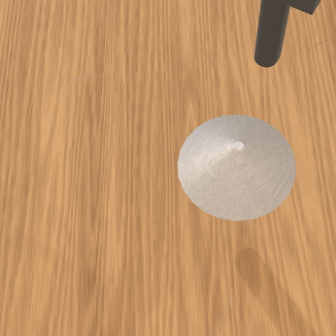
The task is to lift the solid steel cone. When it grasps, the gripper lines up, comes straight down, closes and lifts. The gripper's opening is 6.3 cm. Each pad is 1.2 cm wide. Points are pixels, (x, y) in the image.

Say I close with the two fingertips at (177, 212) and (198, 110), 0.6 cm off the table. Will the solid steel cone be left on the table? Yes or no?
Yes
